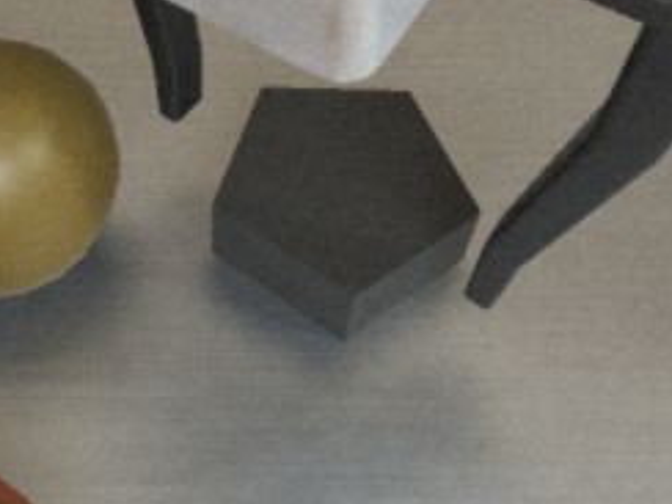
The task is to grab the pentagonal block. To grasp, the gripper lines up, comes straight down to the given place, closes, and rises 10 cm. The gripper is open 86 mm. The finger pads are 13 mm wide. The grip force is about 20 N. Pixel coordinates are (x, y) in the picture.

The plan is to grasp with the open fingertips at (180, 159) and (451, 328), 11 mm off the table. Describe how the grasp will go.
It's held firmly, and lifts cleanly.
